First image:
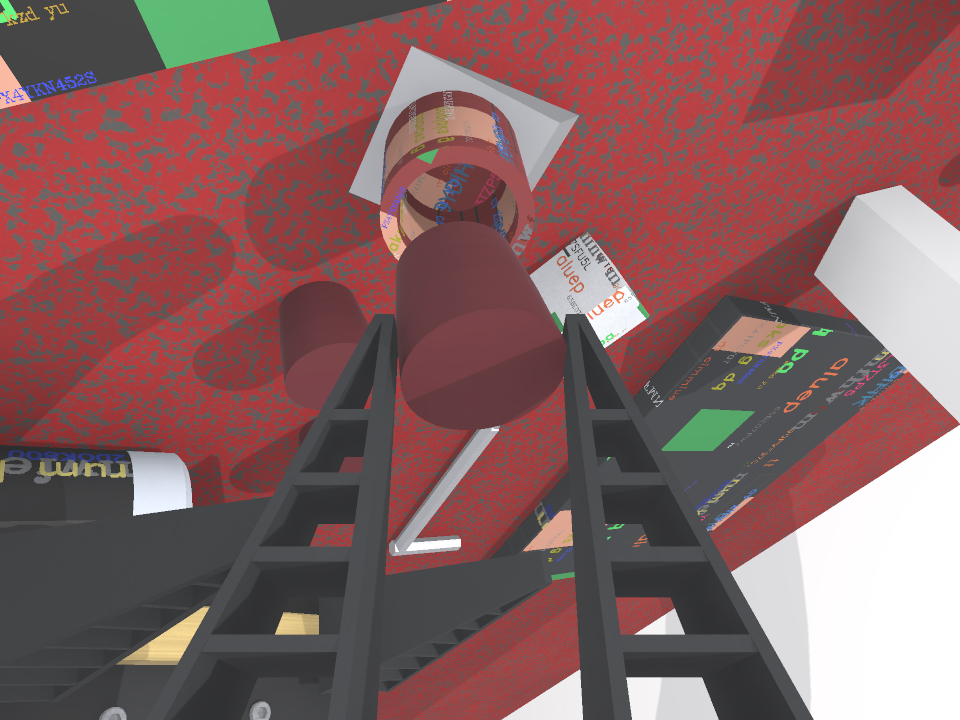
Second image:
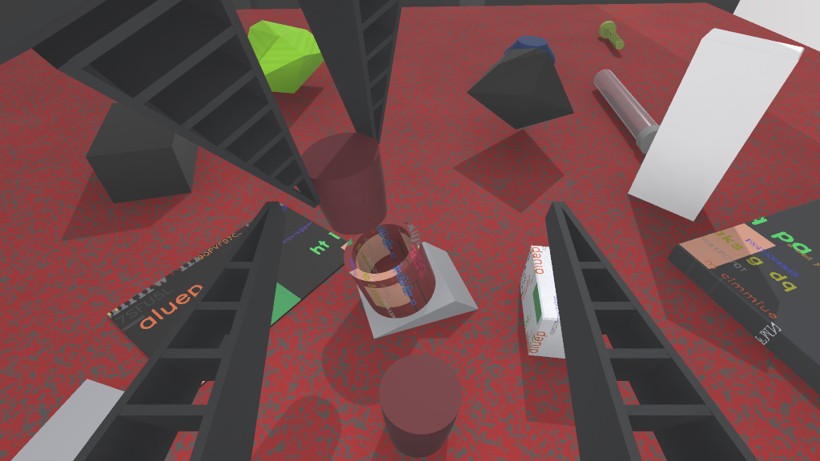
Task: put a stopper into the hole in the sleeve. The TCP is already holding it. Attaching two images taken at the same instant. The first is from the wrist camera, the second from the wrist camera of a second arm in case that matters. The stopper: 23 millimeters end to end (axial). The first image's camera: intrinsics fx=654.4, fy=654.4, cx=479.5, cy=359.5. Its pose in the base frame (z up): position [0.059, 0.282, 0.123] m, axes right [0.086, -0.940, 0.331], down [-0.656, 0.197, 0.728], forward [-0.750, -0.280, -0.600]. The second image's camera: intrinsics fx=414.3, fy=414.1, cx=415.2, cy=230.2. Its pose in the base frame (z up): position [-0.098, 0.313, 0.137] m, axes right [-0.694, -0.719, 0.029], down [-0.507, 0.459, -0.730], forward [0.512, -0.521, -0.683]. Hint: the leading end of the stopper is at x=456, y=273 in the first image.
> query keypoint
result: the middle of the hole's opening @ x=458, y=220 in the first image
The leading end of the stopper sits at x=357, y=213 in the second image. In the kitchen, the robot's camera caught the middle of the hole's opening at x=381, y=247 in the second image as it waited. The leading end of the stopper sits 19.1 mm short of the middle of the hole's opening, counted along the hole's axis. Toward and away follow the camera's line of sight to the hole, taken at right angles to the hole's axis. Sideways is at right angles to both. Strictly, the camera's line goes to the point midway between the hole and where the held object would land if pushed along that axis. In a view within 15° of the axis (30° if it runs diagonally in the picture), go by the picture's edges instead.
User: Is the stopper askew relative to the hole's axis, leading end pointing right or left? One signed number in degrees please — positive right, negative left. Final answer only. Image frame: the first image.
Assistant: -7
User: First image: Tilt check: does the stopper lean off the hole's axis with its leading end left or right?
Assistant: left
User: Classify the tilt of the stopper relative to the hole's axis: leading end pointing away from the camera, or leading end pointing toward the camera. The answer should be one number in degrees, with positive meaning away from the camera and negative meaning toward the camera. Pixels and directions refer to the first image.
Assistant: -3
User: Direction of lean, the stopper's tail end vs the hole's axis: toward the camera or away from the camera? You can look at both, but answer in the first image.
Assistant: away
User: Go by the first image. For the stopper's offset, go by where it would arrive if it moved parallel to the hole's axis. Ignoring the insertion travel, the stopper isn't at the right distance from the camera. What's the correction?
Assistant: Move it farther from the camera.
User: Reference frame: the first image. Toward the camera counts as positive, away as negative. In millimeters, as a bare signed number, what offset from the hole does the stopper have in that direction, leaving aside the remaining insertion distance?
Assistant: 1.5
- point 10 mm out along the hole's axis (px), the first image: x=461, y=249
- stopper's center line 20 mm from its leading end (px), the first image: x=481, y=358
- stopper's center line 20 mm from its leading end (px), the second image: x=342, y=163
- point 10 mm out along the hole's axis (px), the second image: x=372, y=230
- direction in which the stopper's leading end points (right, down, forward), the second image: [0.13, 0.70, 0.70]
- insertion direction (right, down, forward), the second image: [0.25, 0.64, 0.73]
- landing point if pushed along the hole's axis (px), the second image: x=376, y=248
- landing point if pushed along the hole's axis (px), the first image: x=450, y=214
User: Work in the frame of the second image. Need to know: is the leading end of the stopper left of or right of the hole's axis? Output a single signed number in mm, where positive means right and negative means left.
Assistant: -1.8
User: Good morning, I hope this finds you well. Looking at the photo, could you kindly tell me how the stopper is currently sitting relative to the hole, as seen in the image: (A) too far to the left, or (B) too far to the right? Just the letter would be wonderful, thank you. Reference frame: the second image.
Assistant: A
